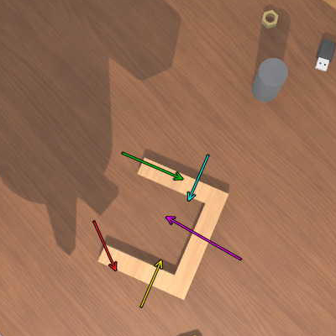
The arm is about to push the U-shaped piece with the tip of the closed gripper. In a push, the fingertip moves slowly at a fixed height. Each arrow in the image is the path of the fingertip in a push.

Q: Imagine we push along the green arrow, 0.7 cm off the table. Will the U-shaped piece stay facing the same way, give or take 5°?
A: No
